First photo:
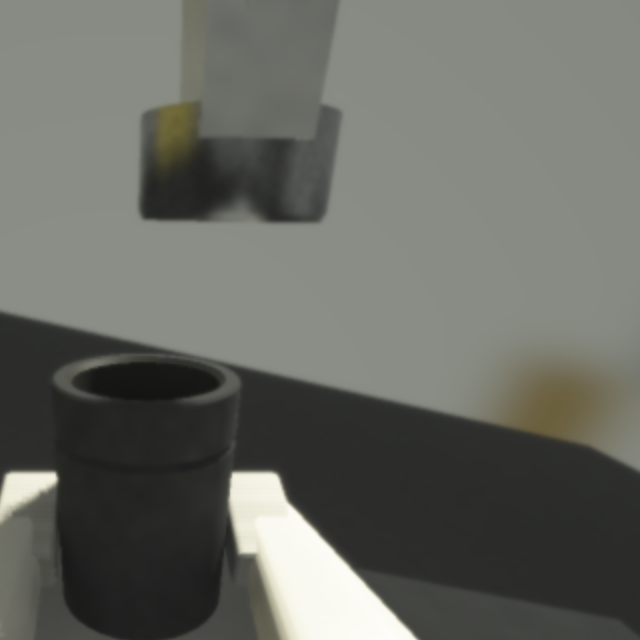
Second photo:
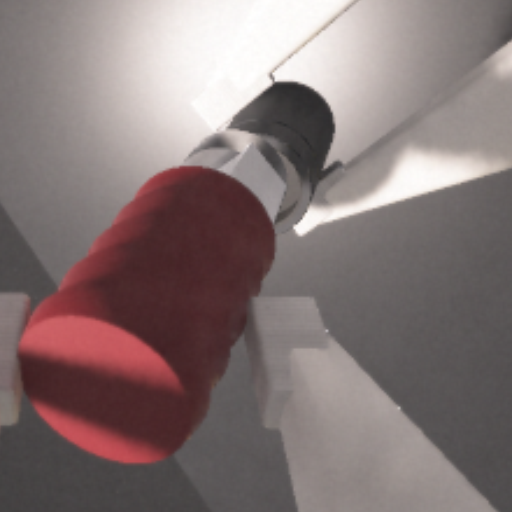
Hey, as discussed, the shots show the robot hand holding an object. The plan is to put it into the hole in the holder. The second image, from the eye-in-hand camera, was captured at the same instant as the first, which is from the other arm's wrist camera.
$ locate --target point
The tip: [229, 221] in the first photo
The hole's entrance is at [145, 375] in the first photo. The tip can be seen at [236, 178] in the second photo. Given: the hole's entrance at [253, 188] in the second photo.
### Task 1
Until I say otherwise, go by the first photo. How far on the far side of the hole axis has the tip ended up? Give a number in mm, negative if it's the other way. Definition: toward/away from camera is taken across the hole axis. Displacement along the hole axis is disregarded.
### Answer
-7.8

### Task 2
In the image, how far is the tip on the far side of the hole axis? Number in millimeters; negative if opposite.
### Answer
-7.8

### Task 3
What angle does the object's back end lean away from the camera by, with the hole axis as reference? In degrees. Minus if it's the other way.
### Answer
1
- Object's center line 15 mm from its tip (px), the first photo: [243, 62]
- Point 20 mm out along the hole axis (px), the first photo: [148, 225]
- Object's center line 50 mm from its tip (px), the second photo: [147, 319]
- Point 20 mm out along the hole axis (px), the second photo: [232, 229]
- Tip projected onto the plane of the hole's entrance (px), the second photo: [259, 139]
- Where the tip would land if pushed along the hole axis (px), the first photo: [215, 393]
